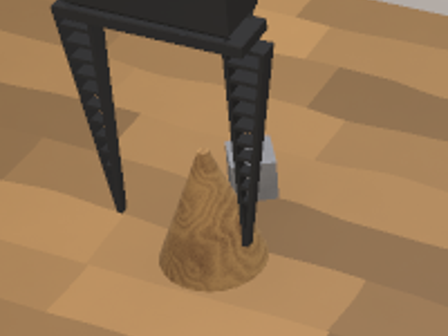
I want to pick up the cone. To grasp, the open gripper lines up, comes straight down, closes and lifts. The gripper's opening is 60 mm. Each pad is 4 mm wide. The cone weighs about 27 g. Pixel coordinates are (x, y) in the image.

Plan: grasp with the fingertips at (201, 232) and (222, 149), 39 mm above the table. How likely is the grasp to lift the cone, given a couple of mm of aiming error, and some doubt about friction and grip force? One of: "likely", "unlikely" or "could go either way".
could go either way
